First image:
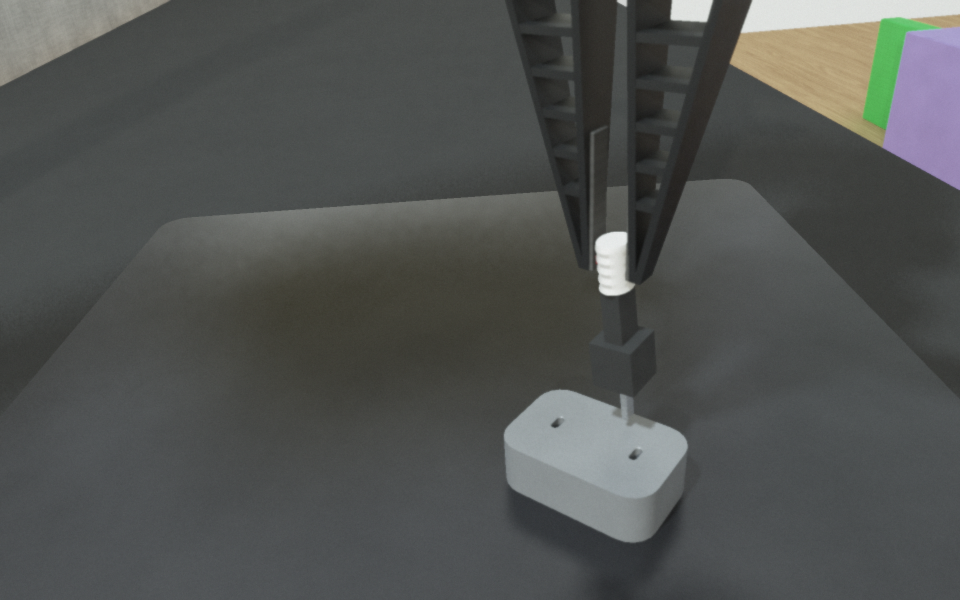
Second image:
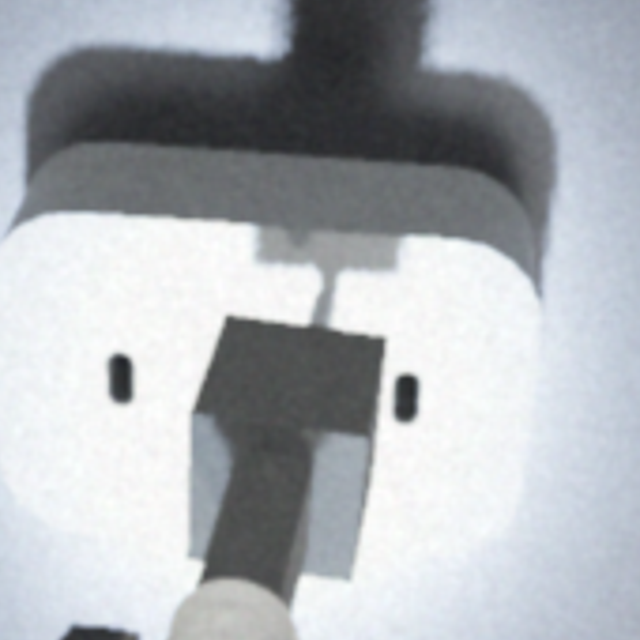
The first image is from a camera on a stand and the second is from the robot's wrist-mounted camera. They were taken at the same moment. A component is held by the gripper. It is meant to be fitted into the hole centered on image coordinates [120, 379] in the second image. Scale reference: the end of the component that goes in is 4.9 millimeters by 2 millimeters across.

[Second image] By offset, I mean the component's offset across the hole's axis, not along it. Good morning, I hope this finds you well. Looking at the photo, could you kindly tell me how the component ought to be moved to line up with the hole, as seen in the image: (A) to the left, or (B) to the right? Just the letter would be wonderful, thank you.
A
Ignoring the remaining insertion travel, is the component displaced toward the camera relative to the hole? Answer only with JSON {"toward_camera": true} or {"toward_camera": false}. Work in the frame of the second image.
{"toward_camera": true}
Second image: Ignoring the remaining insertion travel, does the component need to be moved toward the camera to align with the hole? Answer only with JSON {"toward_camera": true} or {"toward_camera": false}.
{"toward_camera": false}
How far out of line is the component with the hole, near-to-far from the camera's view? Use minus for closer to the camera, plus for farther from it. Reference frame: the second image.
-12.8 mm
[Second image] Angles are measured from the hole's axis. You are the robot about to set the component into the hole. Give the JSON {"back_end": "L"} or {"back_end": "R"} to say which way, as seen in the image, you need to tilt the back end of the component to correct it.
{"back_end": "R"}
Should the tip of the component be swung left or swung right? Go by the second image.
It should be swung left.
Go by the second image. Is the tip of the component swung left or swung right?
It's swung right.
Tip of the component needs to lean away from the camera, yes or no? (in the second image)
Yes
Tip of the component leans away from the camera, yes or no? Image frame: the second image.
No
